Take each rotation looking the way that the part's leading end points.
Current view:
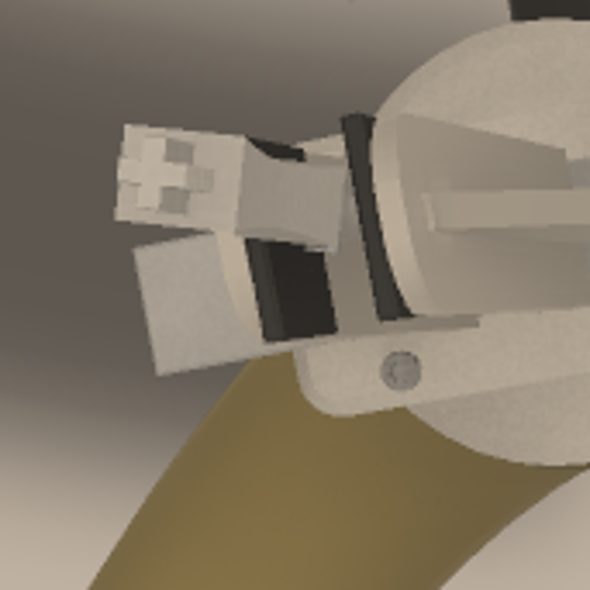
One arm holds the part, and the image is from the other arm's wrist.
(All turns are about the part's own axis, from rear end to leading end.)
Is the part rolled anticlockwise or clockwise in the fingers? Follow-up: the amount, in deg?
Anticlockwise, 17.0 degrees
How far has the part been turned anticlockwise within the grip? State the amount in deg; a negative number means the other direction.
17.0
